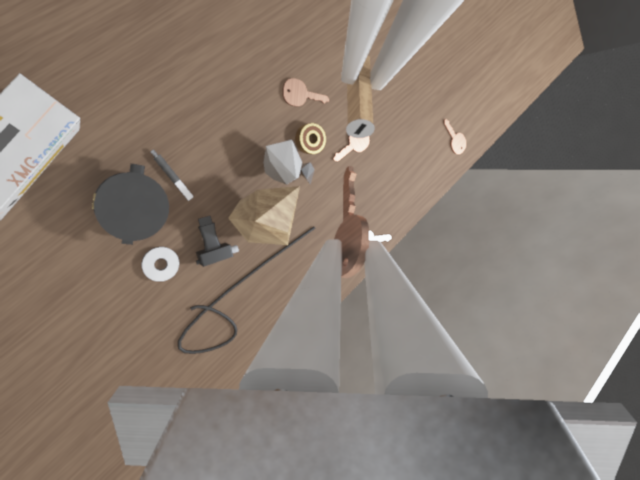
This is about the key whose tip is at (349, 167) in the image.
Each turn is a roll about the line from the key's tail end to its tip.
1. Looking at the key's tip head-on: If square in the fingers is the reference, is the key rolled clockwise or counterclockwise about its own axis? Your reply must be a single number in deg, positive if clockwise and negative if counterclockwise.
-28
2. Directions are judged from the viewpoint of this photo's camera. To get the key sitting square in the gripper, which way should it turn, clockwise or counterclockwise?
Counterclockwise
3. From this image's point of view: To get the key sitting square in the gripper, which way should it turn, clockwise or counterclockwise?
Counterclockwise
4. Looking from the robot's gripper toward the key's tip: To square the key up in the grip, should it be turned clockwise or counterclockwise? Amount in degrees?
28° counterclockwise
